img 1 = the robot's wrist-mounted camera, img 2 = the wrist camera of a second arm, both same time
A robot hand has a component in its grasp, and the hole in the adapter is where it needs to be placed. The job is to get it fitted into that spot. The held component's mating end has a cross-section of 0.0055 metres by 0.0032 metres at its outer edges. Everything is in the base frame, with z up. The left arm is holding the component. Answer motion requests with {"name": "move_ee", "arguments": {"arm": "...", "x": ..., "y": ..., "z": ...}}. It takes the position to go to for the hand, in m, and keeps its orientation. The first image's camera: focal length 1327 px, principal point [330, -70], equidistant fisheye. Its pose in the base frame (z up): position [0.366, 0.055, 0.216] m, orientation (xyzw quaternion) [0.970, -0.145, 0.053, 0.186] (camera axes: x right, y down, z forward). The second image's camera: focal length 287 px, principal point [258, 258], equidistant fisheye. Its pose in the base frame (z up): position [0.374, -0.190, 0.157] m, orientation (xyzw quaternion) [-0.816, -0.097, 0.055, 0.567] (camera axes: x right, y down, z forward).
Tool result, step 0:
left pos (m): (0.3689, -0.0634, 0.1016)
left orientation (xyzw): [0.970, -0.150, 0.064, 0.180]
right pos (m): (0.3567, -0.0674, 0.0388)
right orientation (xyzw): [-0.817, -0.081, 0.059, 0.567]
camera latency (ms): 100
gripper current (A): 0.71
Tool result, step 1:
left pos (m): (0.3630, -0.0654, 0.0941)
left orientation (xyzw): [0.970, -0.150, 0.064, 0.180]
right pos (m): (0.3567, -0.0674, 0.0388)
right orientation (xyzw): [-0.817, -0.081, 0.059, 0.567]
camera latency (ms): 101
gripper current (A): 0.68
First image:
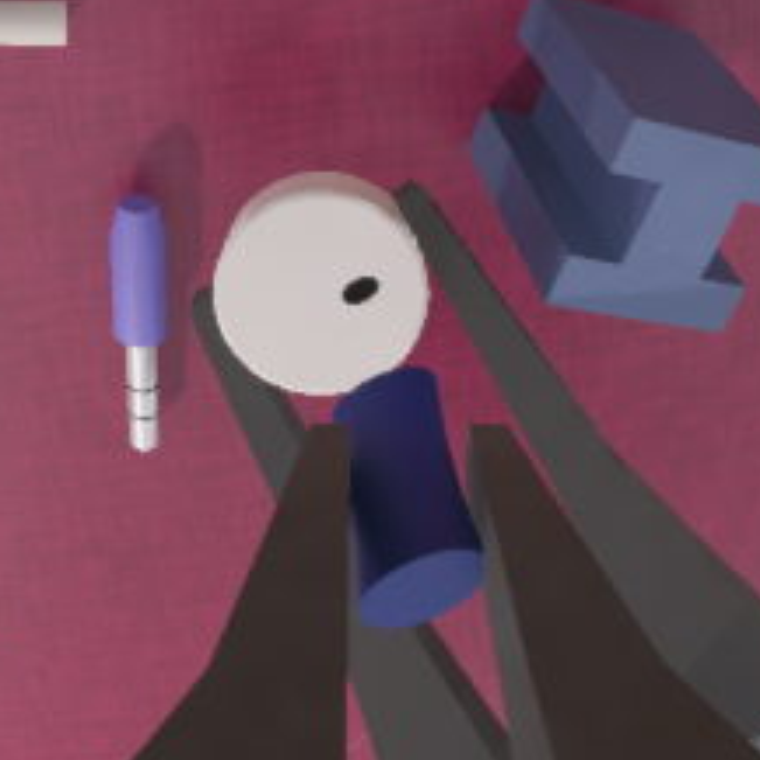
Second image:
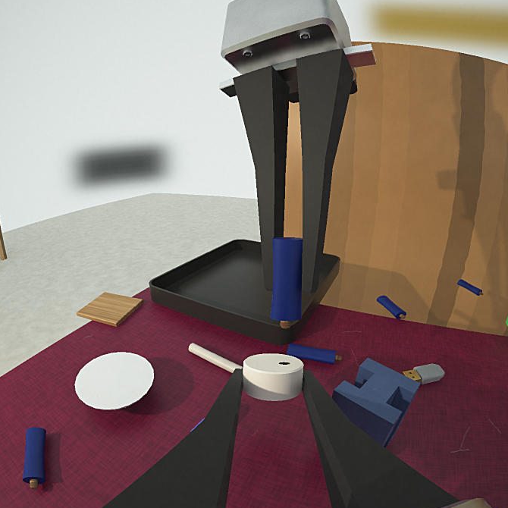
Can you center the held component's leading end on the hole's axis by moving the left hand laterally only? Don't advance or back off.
{"name": "move_ee", "arguments": {"arm": "left", "x": 0.3626, "y": -0.0586, "z": 0.0914}}

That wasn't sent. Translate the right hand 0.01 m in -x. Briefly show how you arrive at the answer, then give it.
Now at (0.3567, -0.0674, 0.0388)
Move by (-0.0100, 0.0000, 0.0000)
x: 0.3567 - 0.0100 = 0.3467
y: -0.0674 + 0.0000 = -0.0674
z: 0.0388 + 0.0000 = 0.0388
=> {"name": "move_ee", "arguments": {"arm": "right", "x": 0.3467, "y": -0.0674, "z": 0.0388}}
